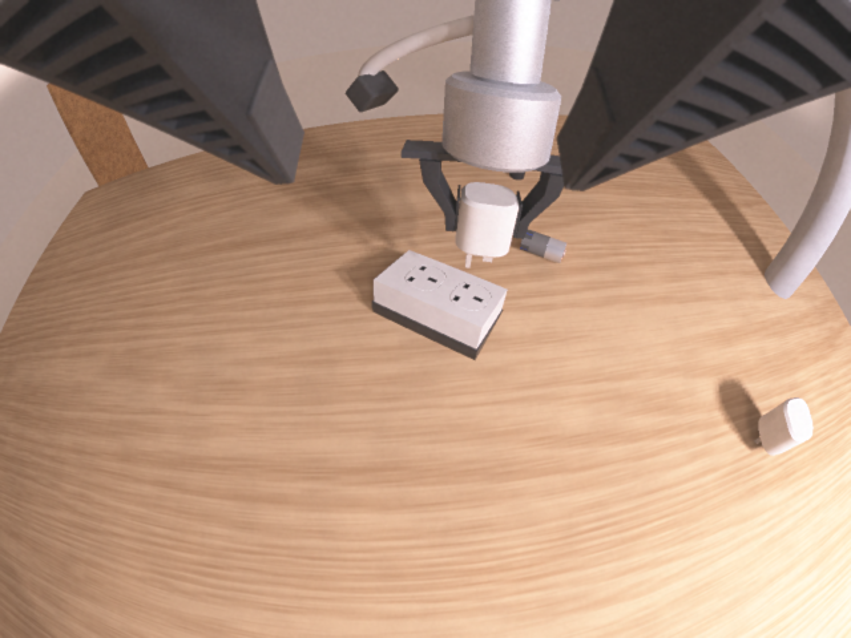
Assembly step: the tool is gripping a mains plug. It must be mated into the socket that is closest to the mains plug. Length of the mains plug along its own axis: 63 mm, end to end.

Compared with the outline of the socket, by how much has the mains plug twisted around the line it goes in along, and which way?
Anticlockwise, 24°.
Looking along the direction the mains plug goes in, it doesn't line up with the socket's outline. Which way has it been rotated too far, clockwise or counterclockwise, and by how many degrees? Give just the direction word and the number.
counterclockwise 24
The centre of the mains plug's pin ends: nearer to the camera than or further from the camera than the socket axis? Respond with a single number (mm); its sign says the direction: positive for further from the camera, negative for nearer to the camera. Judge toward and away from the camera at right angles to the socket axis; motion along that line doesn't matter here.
0.4
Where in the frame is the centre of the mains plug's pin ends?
(478, 259)
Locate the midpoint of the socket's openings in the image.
(470, 296)
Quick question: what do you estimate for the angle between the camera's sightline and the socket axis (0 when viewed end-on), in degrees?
51°
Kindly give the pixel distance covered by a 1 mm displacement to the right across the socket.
1.1
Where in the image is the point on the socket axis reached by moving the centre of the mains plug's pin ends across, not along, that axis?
(478, 259)
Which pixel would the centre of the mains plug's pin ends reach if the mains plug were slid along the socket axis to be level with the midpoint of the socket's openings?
(470, 295)
